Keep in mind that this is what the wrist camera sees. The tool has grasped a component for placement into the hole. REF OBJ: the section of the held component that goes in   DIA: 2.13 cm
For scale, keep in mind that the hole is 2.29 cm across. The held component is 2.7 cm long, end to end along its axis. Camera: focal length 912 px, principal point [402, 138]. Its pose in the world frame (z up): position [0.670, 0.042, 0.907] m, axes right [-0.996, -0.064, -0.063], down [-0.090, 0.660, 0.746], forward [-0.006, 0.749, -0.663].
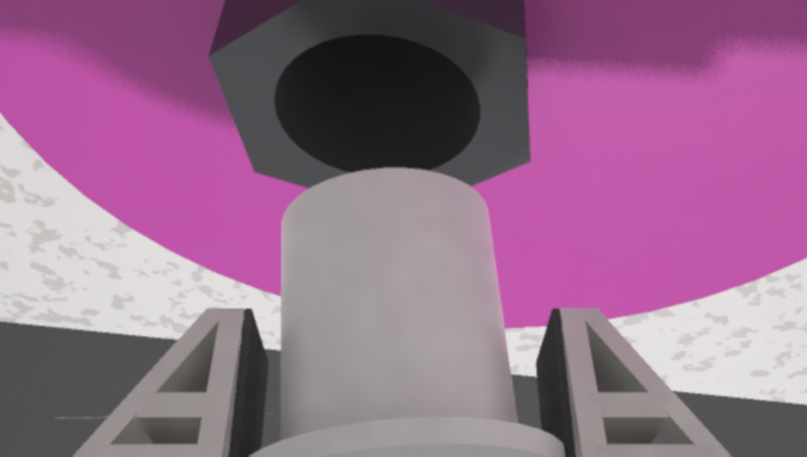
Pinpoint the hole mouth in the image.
[377, 111]
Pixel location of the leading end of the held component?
[385, 224]
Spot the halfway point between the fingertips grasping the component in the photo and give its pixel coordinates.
[402, 336]
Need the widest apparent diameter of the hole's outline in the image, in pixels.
207
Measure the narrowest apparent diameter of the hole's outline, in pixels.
141
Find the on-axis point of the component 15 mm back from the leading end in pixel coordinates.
[394, 364]
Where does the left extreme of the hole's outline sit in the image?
[274, 101]
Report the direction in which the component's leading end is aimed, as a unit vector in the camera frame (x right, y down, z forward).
[-0.07, -0.82, 0.57]
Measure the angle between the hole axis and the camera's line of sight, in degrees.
47
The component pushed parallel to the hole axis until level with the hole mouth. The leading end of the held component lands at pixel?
[394, 127]
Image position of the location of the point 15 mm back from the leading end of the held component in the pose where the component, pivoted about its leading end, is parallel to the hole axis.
[373, 356]
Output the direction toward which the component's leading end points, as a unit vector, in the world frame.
[0.14, -0.11, -0.98]
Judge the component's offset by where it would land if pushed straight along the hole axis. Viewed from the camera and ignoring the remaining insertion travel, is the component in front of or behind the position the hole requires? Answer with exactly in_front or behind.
behind
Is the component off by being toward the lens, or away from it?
Away from the lens, 2 mm.
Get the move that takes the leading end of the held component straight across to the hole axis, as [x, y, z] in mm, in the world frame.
[2.1, -2.4, 0.0]
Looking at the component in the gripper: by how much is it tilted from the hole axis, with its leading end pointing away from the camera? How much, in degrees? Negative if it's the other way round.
-6
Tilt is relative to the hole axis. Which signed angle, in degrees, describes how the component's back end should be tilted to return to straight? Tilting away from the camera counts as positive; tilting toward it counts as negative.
-6°
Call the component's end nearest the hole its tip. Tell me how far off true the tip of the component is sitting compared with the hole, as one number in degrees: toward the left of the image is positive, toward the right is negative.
8°
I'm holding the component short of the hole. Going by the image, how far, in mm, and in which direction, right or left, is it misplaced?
2 mm, right
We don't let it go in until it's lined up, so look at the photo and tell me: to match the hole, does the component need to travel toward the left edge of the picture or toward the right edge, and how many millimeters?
Toward the left edge, 2 mm
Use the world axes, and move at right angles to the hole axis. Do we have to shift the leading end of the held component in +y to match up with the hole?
No
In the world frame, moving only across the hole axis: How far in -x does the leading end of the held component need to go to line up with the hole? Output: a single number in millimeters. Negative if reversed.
-2
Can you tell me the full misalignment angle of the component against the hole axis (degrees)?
10
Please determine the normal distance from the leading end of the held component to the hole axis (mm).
3
